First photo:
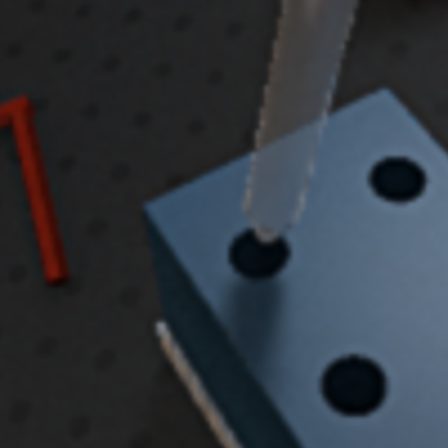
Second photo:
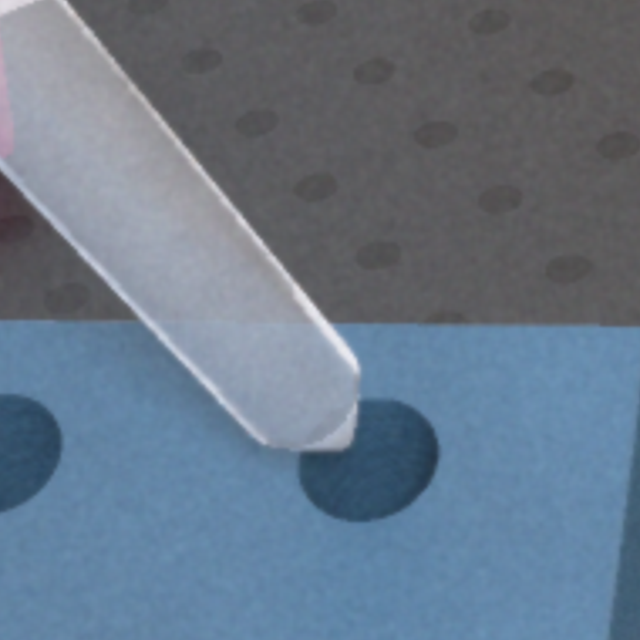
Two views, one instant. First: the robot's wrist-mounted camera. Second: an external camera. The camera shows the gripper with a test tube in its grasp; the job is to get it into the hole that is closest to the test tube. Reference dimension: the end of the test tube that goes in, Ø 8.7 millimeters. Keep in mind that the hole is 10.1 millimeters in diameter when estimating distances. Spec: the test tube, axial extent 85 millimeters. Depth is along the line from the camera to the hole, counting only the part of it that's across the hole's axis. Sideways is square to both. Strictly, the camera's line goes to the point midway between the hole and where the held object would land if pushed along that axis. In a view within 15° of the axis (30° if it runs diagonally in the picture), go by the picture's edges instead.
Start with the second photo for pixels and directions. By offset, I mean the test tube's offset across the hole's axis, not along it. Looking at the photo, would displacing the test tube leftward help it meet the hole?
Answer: No
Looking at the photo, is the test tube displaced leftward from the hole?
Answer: Yes
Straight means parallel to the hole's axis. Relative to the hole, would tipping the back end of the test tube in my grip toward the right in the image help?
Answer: Yes
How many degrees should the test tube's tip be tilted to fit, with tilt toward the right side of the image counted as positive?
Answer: -8°
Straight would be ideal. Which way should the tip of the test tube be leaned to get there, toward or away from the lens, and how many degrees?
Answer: Toward the lens, 5°
